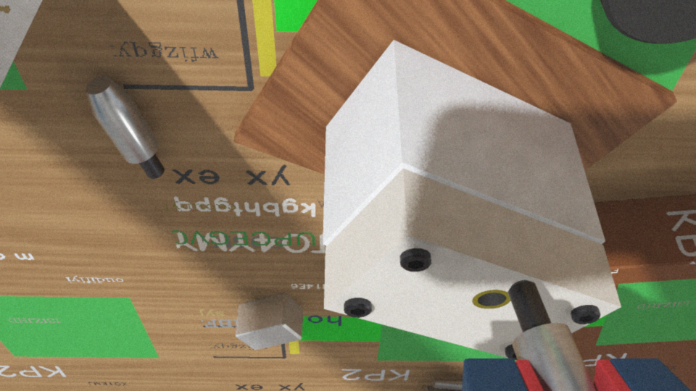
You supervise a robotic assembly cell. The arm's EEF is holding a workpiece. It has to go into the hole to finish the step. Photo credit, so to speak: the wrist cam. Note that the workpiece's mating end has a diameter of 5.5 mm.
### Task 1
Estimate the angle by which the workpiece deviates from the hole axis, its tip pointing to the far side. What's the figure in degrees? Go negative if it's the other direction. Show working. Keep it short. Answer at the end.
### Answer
Tip at (520, 285)
20 mm back along its center line: (559, 383)
If it were straight, that would be at (539, 385)
The difference has a component of 2.2 px to the far side
At about 2.13 px/mm, that's 2.2 / 2.13 = 1.0 mm
Its tail end leans asin(1.0 / 20) = 3° that way, so its tip points to the near side
Answer: -3

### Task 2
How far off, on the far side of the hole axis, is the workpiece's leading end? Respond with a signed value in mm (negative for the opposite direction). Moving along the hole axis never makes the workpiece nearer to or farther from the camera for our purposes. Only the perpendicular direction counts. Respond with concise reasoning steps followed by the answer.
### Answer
Tip at (520, 285), hole at (491, 299)
Gap along the axis ≈ 5.5 mm
Pushed straight in, it lands at (515, 261)
Its miss has a component of 34.8 px to the near side
Scale that way ≈ 2.4 px/mm
Offset = 34.8 / 2.4 = 14.5 mm
Answer: -14.5

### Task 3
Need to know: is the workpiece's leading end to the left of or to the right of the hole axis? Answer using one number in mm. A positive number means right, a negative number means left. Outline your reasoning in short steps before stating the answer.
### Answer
Tip at (520, 285), hole at (491, 299)
Gap along the axis ≈ 5.5 mm
Pushed straight in, it lands at (515, 261)
Its miss has a component of 29.9 px right
Scale that way ≈ 4.92 px/mm
Offset = 29.9 / 4.92 = 6.1 mm
Answer: +6.1

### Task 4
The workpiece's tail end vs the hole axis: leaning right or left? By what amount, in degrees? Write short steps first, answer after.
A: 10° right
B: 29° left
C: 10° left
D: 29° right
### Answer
Tip at (520, 285)
20 mm back along its center line: (559, 383)
If it were straight, that would be at (539, 385)
The difference has a component of 20.2 px right
At about 5.93 px/mm, that's 20.2 / 5.93 = 3.4 mm
Its tail end leans asin(3.4 / 20) = 10° that way, so its tip points left
Answer: A

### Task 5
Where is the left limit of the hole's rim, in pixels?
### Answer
(477, 301)

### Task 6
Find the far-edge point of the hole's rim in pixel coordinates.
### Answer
(493, 306)

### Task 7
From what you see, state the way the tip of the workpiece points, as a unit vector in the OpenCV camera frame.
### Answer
[-0.18, -0.78, 0.60]

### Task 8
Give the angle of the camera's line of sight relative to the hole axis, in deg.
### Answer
62°

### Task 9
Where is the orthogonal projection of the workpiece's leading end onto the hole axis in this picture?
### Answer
(495, 322)
